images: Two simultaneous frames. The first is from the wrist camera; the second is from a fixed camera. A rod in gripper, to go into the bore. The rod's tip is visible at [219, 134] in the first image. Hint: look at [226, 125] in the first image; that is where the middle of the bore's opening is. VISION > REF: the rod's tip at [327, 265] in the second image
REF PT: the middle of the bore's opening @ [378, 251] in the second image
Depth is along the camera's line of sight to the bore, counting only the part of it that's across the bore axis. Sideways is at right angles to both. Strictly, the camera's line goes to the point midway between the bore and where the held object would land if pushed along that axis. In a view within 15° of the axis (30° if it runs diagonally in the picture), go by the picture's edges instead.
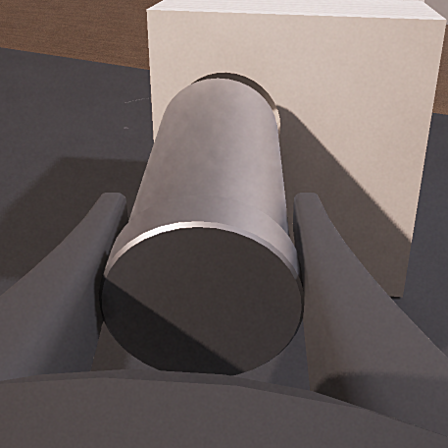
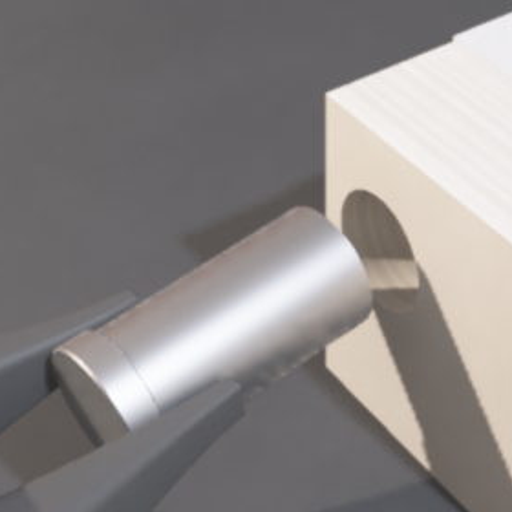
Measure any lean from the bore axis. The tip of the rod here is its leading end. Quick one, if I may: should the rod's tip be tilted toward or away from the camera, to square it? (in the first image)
Away
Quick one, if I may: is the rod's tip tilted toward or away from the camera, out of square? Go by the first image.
Toward
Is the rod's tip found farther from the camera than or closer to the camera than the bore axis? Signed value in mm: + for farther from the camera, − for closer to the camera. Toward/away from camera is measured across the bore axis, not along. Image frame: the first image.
-2.2
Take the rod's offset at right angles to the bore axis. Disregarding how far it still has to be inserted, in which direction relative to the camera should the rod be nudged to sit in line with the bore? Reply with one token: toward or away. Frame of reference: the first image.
away
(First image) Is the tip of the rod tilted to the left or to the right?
The tip is tilted to the left.
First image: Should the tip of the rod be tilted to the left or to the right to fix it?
The tip should be tilted to the right.
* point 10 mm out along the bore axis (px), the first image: [220, 139]
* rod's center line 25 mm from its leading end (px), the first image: [213, 191]
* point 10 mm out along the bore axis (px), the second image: [337, 270]
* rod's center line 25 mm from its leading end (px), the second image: [228, 329]
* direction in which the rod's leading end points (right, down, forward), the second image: [0.80, -0.53, 0.29]
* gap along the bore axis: 12.3 mm
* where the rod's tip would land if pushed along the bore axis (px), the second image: [378, 243]
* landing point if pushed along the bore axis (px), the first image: [226, 116]
